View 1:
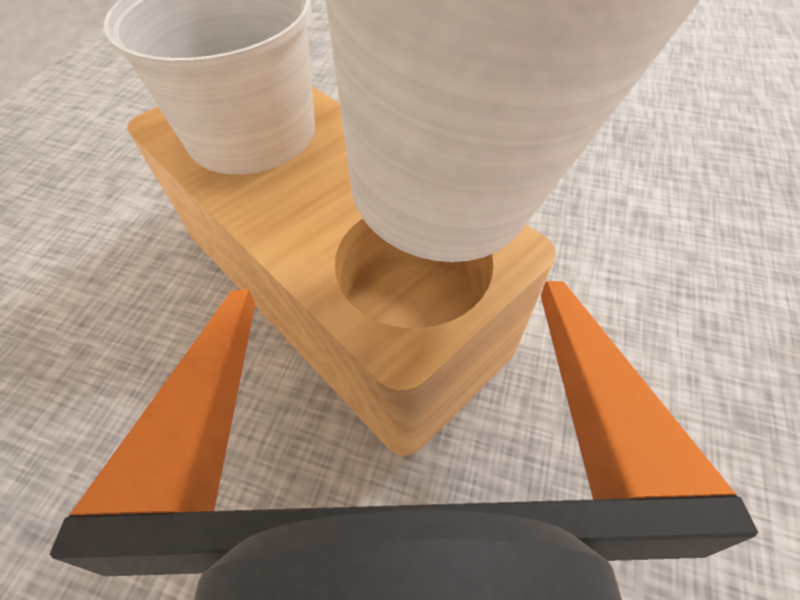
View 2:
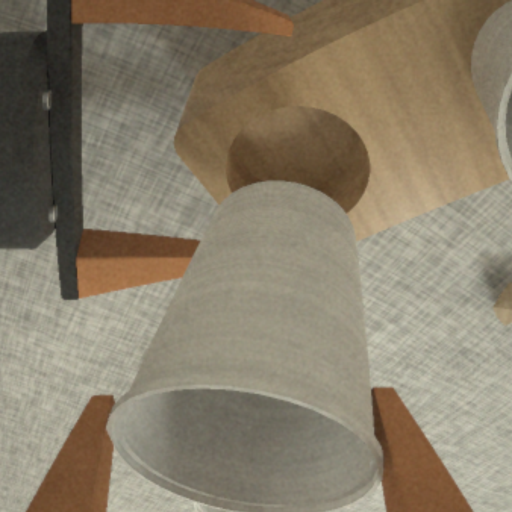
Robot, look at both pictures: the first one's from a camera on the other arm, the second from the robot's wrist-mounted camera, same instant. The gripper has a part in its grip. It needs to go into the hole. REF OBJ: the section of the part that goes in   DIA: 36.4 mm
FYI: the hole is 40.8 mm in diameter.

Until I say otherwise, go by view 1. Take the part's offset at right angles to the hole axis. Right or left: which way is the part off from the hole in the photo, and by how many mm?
Right, 5.6 mm
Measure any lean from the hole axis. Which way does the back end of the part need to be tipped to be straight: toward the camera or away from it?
The back end needs to be tipped away from the camera.
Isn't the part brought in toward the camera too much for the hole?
Yes
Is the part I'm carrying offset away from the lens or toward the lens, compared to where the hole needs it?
It's offset toward the lens.
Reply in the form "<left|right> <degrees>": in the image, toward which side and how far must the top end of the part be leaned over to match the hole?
left 7.5
